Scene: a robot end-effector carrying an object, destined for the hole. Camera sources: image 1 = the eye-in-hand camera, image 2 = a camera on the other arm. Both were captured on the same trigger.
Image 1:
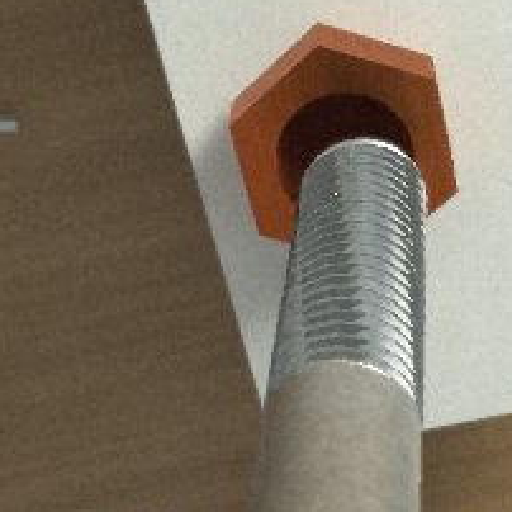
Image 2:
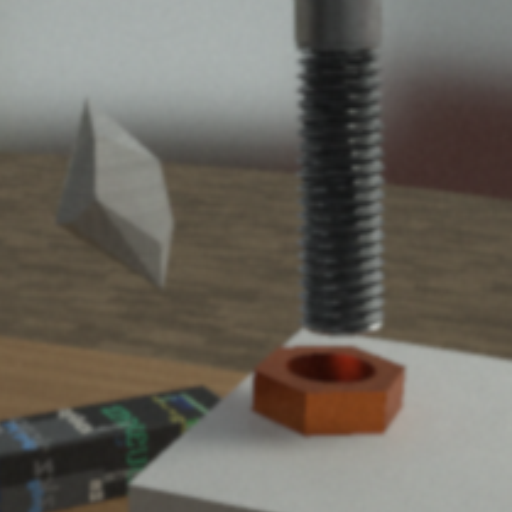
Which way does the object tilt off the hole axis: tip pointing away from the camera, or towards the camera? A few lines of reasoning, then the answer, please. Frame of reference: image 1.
If it were straight, the object would be seen about 23° from end-on
It's seen about 25° from end-on
Its back end leans 25 - 23 = 2° away from the camera, so its tip points towards the camera
Answer: towards
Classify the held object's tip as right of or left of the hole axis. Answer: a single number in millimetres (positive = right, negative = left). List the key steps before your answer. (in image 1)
Tip at (363,195), hole at (344,159)
Gap along the axis ≈ 9.3 mm
Pushed straight in, it lands at (361,166)
Its miss has a component of 16.7 px right
Scale that way ≈ 7.9 px/mm
Offset = 16.7 / 7.9 = 2.1 mm
Answer: 2.1
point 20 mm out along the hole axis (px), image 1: (346,225)
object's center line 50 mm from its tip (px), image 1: (342,414)
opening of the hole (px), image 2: (330,367)
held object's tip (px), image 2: (341,325)
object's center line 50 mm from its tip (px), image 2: (338,58)
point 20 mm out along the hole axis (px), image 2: (337,267)
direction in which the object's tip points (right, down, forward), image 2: [0.03, 0.90, 0.43]
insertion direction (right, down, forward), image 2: [-0.03, 0.90, 0.44]
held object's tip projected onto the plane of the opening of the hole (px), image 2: (338,371)
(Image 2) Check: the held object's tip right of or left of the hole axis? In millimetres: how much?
right, 1.5 mm
